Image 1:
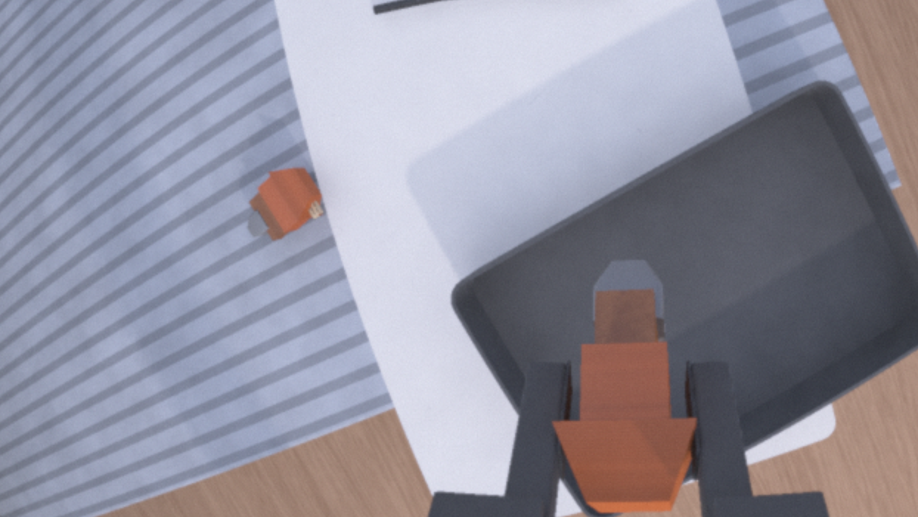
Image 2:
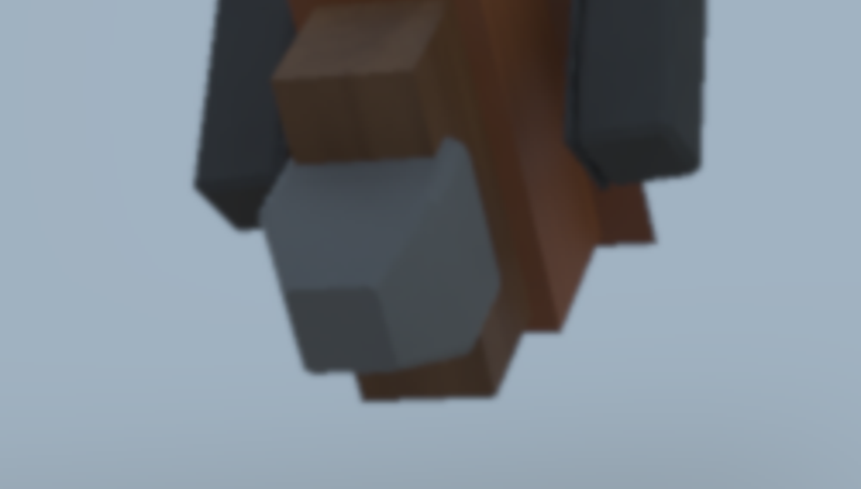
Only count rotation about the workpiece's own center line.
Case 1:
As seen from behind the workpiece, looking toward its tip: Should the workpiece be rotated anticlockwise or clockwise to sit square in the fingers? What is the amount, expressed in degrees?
4° clockwise
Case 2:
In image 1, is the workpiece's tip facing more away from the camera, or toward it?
Away
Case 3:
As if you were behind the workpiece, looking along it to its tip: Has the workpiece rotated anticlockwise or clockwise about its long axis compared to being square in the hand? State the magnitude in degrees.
4° anticlockwise
